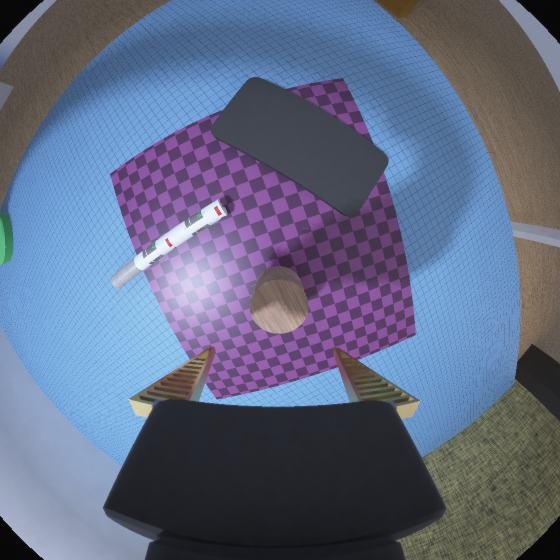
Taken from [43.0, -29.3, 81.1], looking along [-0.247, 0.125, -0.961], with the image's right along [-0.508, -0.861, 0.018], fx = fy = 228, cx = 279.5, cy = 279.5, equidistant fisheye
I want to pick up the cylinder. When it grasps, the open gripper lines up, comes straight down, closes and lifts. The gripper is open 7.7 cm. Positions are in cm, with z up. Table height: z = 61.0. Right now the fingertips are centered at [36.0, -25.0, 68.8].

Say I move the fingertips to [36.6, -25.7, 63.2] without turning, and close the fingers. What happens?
It's held firmly, and lifts cleanly.

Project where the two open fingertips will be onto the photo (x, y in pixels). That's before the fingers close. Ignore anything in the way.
[233, 304] and [323, 305]

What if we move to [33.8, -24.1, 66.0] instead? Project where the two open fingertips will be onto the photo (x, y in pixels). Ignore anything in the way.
[231, 354] and [326, 354]

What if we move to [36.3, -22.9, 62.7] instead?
[211, 318] and [295, 320]
